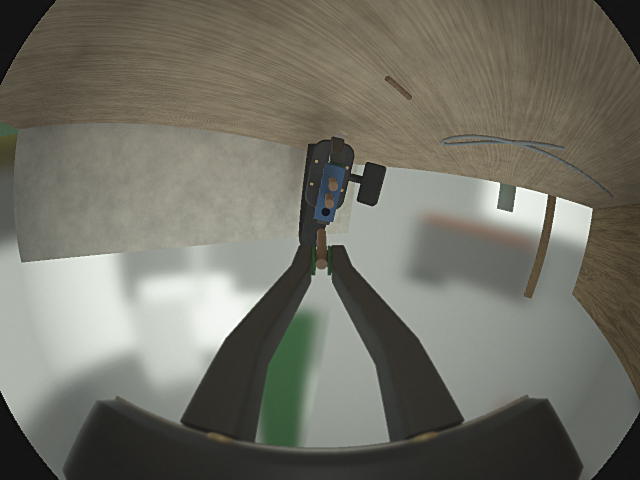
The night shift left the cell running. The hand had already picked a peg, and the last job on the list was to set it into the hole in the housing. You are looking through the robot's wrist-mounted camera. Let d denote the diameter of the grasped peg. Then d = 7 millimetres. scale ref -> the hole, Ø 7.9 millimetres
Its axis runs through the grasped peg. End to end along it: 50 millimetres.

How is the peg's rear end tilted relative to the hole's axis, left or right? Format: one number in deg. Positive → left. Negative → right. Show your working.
Tip at [321, 232]
30 mm back along its center line: [321, 249]
If it were straight, that would be at [320, 249]
The difference has a component of 1.0 px right
At about 1.54 px/mm, that's 1.0 / 1.54 = 0.6 mm
Its rear end leans asin(0.6 / 30) = 1° that way, so its tip points left
Answer: -1
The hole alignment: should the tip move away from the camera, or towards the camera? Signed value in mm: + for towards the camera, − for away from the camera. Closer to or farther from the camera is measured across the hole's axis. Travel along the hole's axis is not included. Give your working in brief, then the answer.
Tip at [321, 232], hole at [325, 212]
Gap along the axis ≈ 27.2 mm
Pushed straight in, it lands at [322, 221]
Its miss has a component of 9.7 px away from the camera
Scale that way ≈ 1.08 px/mm
Offset = 9.7 / 1.08 = 9.0 mm
Answer: 9.0
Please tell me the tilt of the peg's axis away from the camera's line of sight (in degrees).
21°
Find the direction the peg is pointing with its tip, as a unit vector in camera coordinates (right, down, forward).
[-0.02, -0.39, 0.92]
